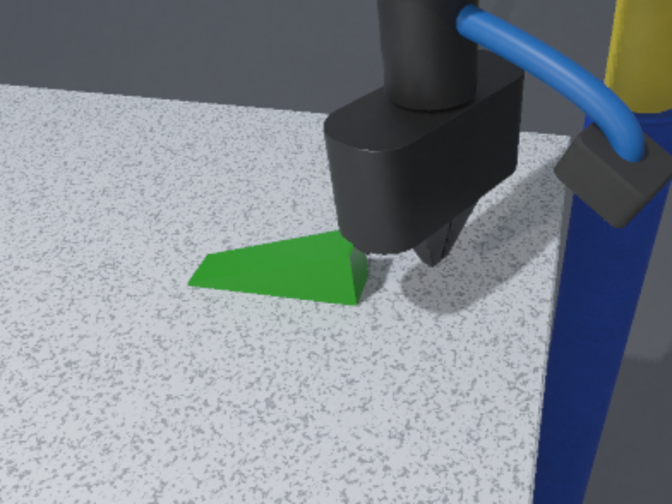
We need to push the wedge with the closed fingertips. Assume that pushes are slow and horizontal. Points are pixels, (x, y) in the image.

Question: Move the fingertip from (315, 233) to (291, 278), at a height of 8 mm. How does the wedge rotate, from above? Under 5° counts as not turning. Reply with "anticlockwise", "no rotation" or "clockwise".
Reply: anticlockwise
